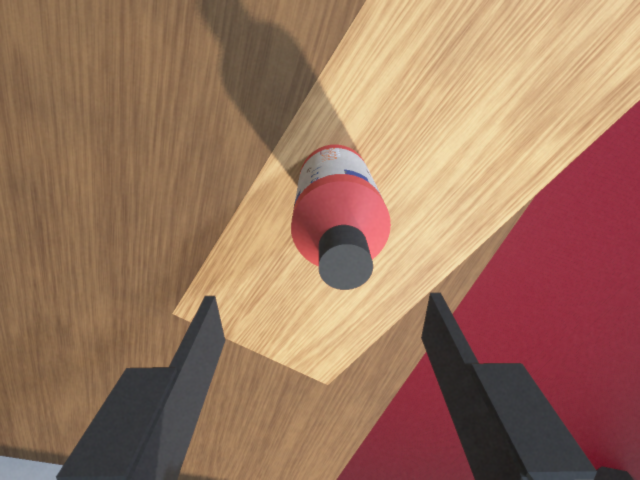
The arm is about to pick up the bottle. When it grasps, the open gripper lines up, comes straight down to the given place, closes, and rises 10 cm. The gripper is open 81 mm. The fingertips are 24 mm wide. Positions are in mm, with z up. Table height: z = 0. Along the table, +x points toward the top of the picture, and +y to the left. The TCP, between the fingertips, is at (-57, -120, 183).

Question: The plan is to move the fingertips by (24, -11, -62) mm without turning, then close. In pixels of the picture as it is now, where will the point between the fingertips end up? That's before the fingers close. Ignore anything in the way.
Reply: (343, 202)

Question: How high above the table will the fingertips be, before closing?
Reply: 121 mm

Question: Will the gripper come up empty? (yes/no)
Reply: yes
